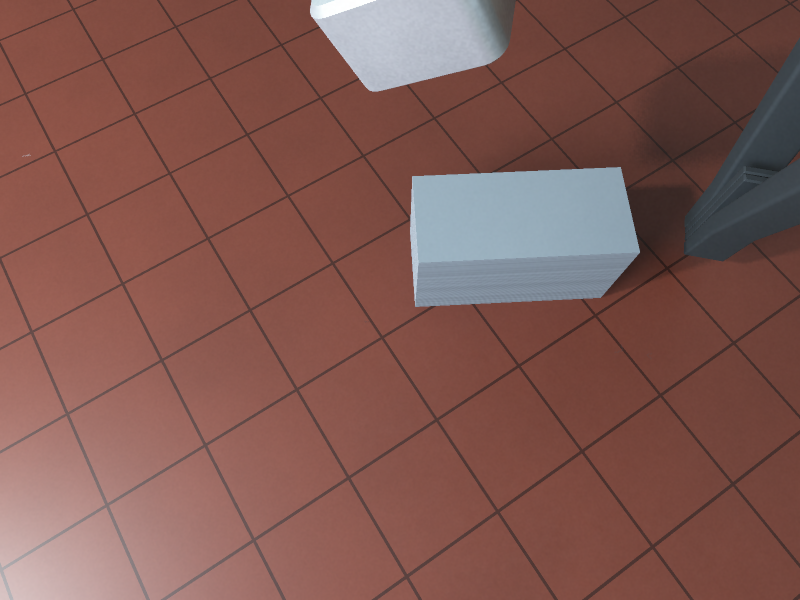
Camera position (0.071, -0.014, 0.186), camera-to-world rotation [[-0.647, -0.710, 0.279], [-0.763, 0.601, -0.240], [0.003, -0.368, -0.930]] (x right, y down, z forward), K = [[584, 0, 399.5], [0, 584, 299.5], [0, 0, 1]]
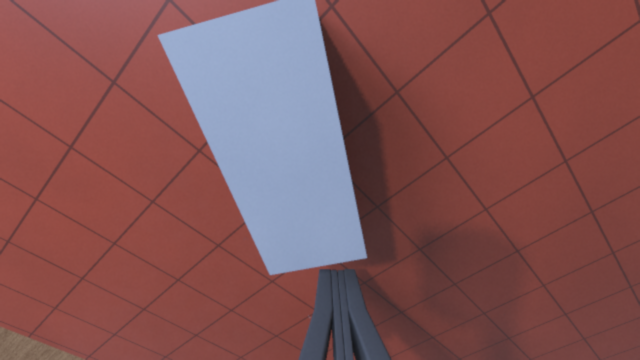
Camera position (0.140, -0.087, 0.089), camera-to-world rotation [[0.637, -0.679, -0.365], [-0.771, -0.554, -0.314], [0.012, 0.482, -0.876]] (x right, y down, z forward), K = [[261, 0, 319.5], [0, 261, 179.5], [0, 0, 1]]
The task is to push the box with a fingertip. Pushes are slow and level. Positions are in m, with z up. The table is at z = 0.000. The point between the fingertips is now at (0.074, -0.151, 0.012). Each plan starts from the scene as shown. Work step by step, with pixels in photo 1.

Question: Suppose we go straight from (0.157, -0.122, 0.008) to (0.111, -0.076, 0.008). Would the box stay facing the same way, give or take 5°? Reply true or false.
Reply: Center of mass: (512, 240)
Path: (470, 135) to (464, 300)
Looking along the push, its line passes 0.014 m right of the center of mass.
Pushing on the right turns it counterclockwise.
Answer: false

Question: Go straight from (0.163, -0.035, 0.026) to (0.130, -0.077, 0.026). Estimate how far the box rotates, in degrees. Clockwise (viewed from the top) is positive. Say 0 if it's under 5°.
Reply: Center of mass: (512, 240)
Path: (255, 240) to (428, 232)
The line of the push goes through the center of mass.
That leaves almost no lever to turn it.
Answer: 0
